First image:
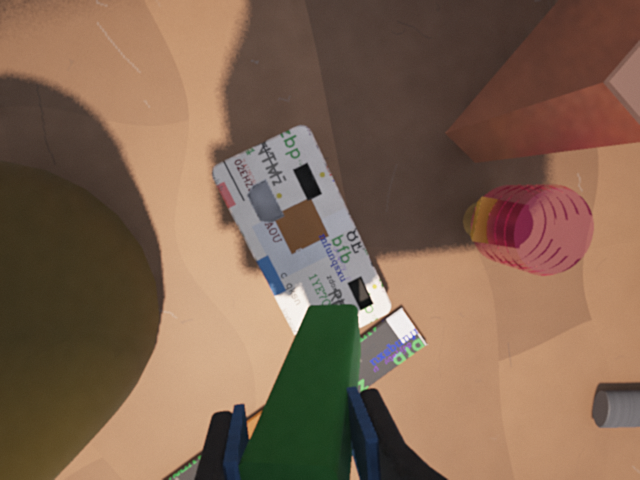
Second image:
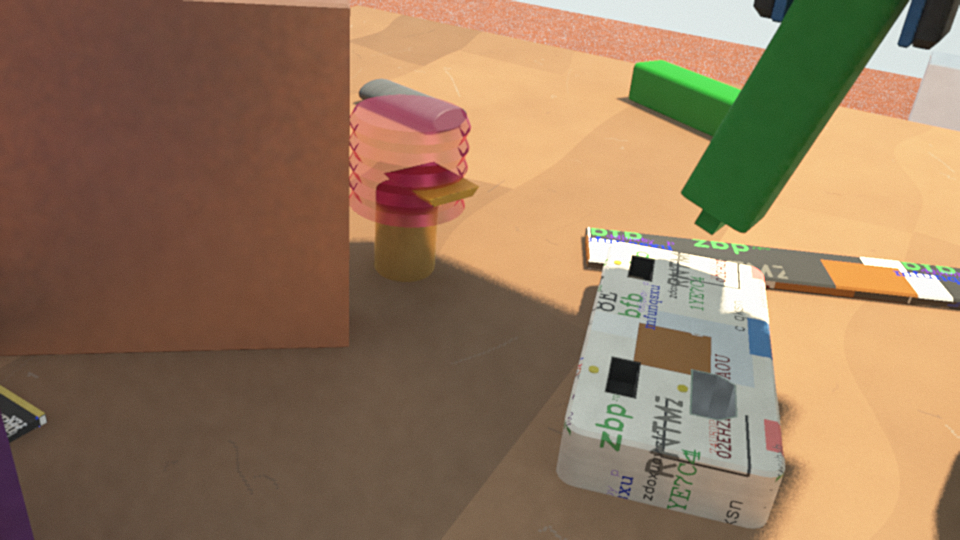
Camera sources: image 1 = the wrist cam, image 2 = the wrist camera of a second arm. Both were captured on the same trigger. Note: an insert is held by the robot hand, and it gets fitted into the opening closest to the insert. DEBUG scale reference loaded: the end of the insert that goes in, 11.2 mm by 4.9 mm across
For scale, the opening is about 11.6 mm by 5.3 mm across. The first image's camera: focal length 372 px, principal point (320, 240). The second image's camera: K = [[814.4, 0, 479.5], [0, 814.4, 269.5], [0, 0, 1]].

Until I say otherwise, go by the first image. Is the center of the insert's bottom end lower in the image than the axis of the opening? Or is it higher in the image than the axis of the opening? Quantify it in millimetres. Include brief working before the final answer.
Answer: Leading end at (335, 323), opening at (360, 293)
Gap along the axis ≈ 14.2 mm
Pushed straight in, it lands at (329, 309)
Its miss has a component of 14.9 px toward the bottom of the picture
Scale that way ≈ 2.61 px/mm
Offset = 14.9 / 2.61 = 5.7 mm
Answer: lower, 5.7 mm
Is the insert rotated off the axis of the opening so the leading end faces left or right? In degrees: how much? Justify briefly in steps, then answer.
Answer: Leading end at (335, 323)
50 mm back along its center line: (308, 436)
If it were straight, that would be at (376, 412)
The difference has a component of 66.0 px left
At about 4.89 px/mm, that's 66.0 / 4.89 = 13.5 mm
Its tail end leans asin(13.5 / 50) = 16° that way, so its leading end points right
Answer: right, 16°
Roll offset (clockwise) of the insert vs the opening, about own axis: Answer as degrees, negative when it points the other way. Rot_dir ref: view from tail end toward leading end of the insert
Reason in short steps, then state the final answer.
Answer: Across its leading end, its midline runs from (328, 323) to (342, 323)
Matched to the opening, that would run from (329, 325) to (342, 320)
So it's rolled about 20° clockwise
Answer: 20
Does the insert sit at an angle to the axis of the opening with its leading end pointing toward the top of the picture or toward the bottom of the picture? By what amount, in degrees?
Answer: up, 6°
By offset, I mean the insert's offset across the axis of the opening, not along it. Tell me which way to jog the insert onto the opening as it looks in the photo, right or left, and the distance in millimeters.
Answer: Right, 11.8 millimeters
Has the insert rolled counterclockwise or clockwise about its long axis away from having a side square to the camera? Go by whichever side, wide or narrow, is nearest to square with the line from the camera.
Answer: counterclockwise
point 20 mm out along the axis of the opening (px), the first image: (375, 310)
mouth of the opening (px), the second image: (641, 267)
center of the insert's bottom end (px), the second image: (710, 223)
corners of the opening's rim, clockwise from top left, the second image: (632, 254), (654, 259), (651, 281), (628, 276)
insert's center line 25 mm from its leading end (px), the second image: (771, 128)
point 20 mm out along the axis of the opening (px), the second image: (657, 190)
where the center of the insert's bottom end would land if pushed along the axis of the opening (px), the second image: (697, 278)
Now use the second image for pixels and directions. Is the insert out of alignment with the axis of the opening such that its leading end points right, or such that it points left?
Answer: left
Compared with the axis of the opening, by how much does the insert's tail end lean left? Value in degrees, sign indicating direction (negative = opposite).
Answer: -17
